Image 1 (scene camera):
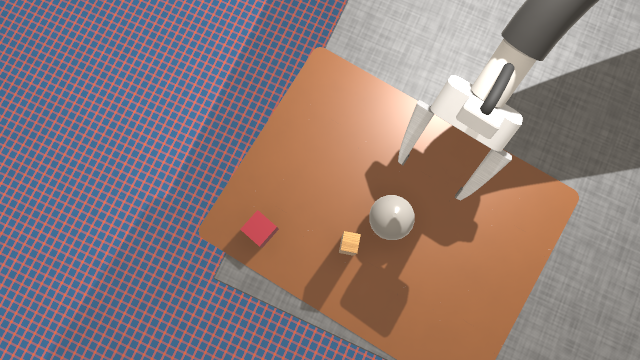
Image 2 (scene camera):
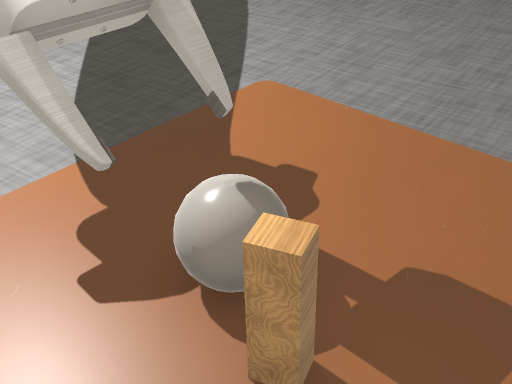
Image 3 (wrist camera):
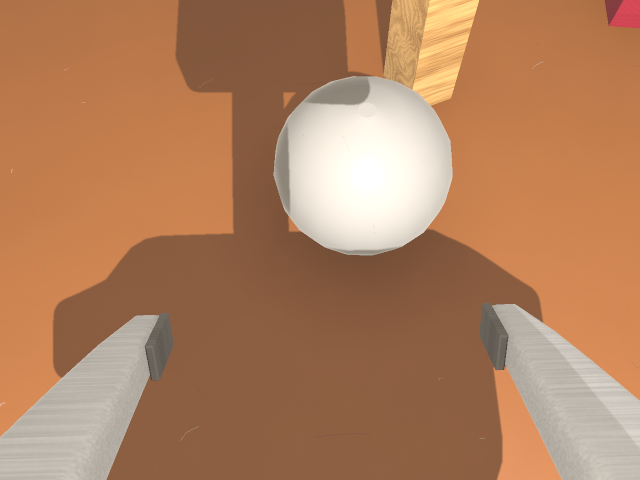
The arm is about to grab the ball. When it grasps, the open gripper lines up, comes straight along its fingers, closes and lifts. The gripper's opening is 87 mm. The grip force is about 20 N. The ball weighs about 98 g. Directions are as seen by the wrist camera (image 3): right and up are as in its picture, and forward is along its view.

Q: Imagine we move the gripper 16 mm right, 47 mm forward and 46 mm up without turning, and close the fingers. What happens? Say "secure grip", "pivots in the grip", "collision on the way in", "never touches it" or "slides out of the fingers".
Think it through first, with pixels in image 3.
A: Open fingertips: [248, 182] and [486, 175]
Their height above the table: 42 mm
Way in: clear.
The fingers overlap it by 21 mm from their tips.
Width at the pads: 61 mm
Once gripped, the pads press on it about 25° from head-on.
Weight: about 98 g
Center of mass: [362, 167]
The pads can hold that.
Answer: secure grip

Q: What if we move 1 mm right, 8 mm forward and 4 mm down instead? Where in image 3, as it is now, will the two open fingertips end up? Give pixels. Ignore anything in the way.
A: [180, 339] and [474, 330]

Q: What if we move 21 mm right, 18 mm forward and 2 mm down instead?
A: [254, 324] and [532, 316]

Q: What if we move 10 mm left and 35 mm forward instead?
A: [171, 310] and [423, 303]
